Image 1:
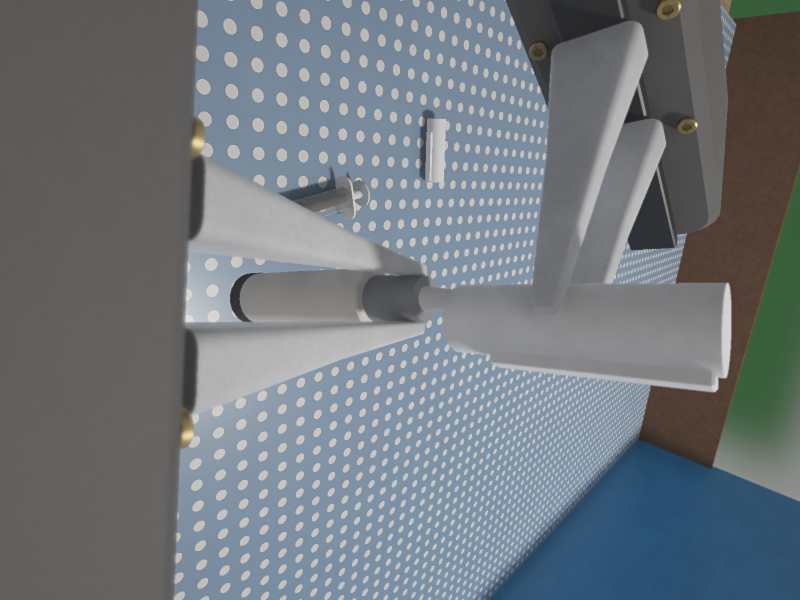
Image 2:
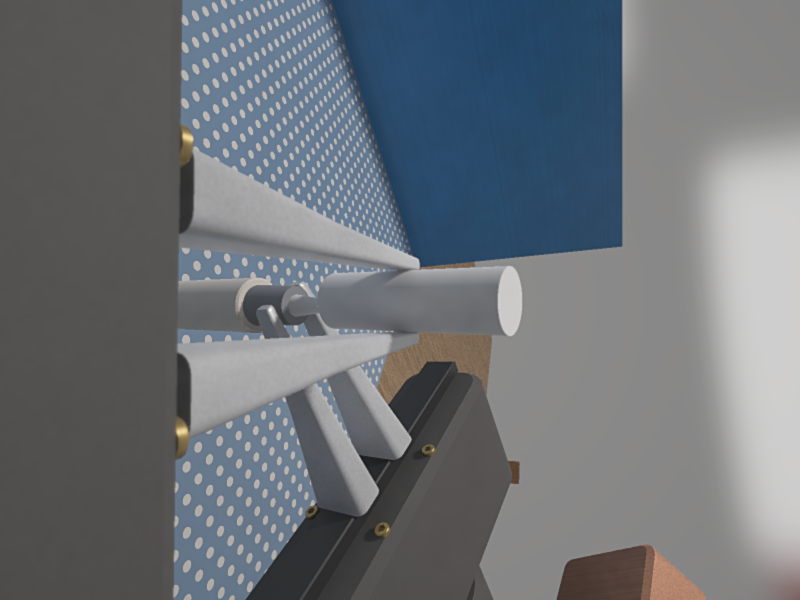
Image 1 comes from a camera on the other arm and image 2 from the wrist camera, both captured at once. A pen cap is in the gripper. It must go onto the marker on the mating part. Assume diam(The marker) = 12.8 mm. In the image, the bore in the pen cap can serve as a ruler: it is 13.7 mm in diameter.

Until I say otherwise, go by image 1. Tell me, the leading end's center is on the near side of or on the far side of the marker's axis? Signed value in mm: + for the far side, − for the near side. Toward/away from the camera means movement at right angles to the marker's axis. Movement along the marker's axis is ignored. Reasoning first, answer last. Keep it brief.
Image 1: leading end at x=460, y=318, marker at x=462, y=298
Image 2: leading end at x=335, y=301, marker at x=323, y=305
Let g be the gap along the axis, d the offset away from image 1's camera, and s the offset downward in image 1
s ≈ 4.7 mm
In image 1 it looks -0.5 mm out along the axis: 0.86 g + 0.51 d - 0.01 s = -0.5
In image 2 it looks -1.3 mm across the axis (down is positive): -0.86 d - 0.52 s = -1.3
Solving: g = 0.3 mm, d = -1.3 mm
Answer: -1.3
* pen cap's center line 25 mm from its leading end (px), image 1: x=566, y=323
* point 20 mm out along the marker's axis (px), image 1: x=544, y=298
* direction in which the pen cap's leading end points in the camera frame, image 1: [-0.78, -0.02, 0.63]
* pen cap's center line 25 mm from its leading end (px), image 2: x=409, y=301
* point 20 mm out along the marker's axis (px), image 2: x=381, y=306
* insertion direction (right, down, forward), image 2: [-0.83, 0.00, 0.56]
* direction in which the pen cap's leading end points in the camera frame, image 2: [-0.84, 0.00, 0.54]
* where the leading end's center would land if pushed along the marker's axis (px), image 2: x=334, y=301
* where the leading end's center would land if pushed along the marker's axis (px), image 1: x=459, y=318

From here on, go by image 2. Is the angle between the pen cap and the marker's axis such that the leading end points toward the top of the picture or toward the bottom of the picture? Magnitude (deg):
0°

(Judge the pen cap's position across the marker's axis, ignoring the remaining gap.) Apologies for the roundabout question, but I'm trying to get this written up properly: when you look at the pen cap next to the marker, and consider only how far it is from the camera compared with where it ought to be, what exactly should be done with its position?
Move it closer to the camera

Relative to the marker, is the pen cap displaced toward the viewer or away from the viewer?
Away from the viewer
